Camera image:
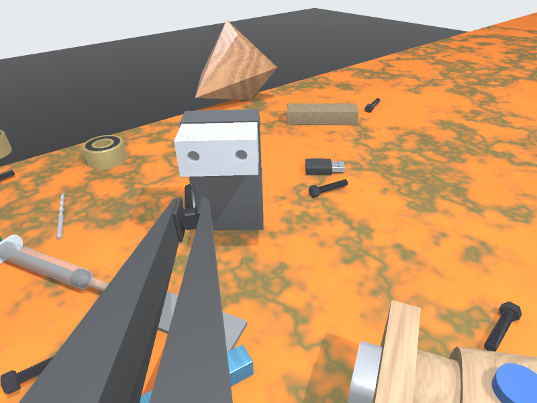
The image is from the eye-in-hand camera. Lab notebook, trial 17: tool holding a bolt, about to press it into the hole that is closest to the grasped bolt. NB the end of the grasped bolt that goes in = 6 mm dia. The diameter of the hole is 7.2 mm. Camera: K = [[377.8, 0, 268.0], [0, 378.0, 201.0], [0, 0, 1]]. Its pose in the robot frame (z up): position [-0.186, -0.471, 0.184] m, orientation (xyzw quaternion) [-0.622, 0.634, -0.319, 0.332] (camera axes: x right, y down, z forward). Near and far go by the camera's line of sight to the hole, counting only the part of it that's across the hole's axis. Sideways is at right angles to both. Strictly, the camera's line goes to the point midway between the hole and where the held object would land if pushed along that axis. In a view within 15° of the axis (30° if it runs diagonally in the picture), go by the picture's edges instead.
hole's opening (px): [193, 156]
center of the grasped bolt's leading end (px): [189, 188]
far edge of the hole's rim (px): [191, 161]
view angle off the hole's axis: 30.2°
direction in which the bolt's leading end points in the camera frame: [-0.20, -0.49, 0.85]
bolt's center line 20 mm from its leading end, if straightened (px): [183, 209]
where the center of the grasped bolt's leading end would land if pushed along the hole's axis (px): [195, 169]
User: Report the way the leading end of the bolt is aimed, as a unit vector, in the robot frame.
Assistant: [0.98, 0.19, -0.08]
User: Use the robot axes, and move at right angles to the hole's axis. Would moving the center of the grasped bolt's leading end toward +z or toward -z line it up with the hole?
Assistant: +z
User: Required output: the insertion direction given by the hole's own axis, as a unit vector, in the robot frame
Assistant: [1.00, 0.00, 0.00]
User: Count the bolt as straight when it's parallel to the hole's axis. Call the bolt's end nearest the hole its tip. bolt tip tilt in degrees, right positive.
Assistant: -8.4
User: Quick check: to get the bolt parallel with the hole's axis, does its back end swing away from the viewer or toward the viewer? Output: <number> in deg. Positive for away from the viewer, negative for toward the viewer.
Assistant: 8.6
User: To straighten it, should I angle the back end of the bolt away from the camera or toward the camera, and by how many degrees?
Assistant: Away from the camera, 8.6 degrees
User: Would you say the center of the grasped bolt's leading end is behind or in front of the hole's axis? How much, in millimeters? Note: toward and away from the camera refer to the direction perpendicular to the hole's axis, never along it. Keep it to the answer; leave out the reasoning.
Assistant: 8.5 mm behind
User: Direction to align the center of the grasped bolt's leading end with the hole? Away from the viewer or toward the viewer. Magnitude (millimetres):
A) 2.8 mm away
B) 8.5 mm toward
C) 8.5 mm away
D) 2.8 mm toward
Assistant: B
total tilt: 12.0°
